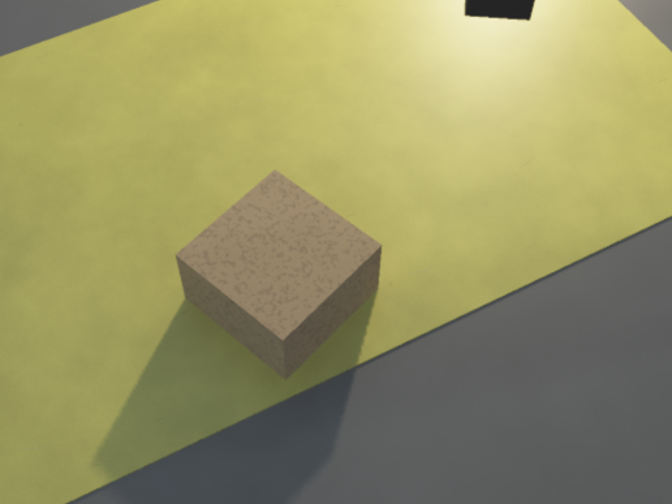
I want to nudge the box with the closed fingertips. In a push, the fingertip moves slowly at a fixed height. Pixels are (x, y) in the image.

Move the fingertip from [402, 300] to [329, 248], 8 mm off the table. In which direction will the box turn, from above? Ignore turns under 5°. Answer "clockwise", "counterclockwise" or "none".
counterclockwise
